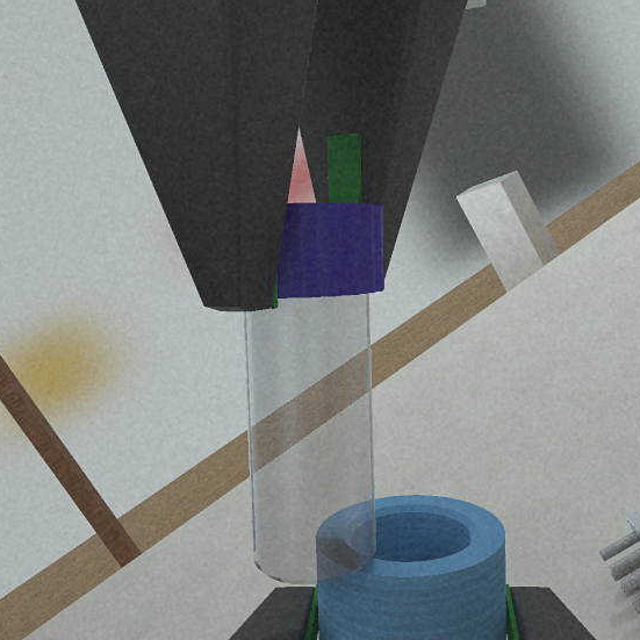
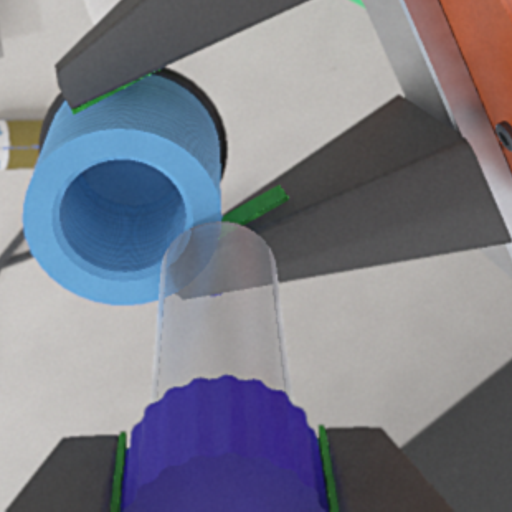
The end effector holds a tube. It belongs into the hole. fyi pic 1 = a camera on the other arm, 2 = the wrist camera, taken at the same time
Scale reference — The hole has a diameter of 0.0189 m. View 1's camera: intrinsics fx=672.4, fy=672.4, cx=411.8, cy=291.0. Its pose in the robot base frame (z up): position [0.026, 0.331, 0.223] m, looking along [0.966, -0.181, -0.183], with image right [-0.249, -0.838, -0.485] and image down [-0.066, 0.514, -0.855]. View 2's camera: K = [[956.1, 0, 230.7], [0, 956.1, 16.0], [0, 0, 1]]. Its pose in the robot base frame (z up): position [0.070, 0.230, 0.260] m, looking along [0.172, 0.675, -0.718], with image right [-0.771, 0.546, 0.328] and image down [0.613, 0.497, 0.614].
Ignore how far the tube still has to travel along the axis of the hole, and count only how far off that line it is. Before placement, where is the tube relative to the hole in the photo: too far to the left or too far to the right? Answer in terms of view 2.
It's too far to the right.
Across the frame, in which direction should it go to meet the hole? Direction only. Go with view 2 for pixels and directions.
left
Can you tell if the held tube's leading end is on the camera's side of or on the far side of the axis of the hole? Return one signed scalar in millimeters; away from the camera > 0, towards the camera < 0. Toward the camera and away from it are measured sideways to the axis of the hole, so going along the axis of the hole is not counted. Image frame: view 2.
+7
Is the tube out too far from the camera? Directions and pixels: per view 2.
Yes
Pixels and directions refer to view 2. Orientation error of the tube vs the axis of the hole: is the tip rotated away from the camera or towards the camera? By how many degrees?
0 deg
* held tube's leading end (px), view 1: (315, 556)
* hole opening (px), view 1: (410, 530)
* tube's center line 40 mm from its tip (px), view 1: (306, 276)
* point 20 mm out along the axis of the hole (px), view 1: (407, 404)
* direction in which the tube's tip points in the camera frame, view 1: [0.02, 1.00, 0.07]
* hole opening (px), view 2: (122, 220)
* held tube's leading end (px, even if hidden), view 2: (218, 269)
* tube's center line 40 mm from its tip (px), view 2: (223, 469)
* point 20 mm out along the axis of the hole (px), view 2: (109, 298)
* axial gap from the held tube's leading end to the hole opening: 1 mm
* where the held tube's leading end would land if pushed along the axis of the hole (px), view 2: (218, 267)
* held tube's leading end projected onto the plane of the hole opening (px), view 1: (315, 560)
